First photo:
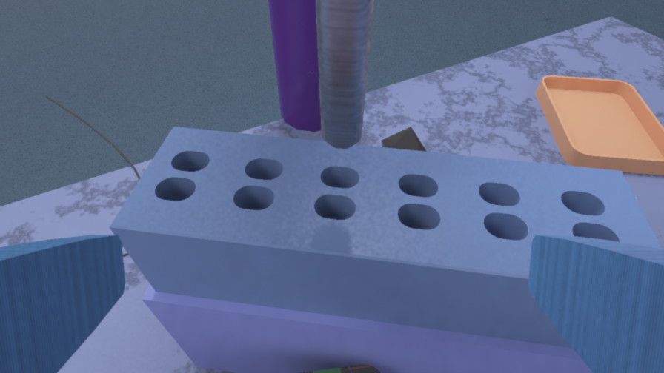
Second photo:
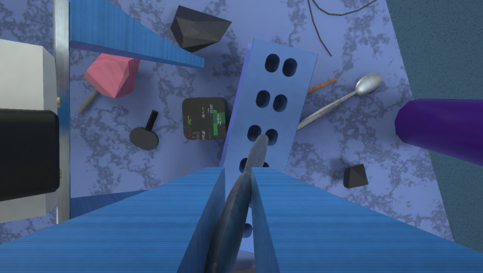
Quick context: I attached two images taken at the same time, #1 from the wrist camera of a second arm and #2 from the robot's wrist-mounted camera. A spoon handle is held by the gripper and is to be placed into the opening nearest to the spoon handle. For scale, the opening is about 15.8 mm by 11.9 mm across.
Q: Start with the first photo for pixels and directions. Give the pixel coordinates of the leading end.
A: (341, 142)

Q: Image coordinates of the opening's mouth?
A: (335, 206)

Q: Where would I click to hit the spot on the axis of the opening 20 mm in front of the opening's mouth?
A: (336, 170)

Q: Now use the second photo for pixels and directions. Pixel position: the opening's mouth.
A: (254, 133)

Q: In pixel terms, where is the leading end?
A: (262, 141)

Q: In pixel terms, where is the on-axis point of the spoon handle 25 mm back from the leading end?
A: (260, 147)

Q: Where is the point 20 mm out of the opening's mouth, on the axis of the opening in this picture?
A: (255, 137)

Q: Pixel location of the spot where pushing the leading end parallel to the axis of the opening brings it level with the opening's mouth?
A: (259, 135)

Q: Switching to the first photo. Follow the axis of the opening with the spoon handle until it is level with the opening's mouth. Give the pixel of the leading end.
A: (339, 196)

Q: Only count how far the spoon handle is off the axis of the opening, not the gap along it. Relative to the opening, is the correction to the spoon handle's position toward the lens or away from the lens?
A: Toward the lens

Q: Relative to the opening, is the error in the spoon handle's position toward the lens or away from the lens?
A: Away from the lens

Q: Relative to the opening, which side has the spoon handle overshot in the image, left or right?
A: Right

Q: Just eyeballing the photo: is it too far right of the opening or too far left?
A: It's too far right.

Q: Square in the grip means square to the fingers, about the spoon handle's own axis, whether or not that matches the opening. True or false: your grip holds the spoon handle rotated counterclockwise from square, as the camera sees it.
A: False

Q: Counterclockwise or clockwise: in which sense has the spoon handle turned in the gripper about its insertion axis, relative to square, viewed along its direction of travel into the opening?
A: Clockwise

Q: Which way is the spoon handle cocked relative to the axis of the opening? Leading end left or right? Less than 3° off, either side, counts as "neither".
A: neither

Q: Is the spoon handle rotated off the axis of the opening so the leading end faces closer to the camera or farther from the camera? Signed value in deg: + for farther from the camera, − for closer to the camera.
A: 8

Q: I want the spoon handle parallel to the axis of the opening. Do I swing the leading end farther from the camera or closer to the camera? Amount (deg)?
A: 8° closer

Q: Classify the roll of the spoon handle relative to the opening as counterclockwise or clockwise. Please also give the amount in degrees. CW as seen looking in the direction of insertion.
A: 1° counterclockwise

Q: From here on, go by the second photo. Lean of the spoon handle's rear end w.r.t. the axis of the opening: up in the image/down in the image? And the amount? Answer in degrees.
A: 2° up
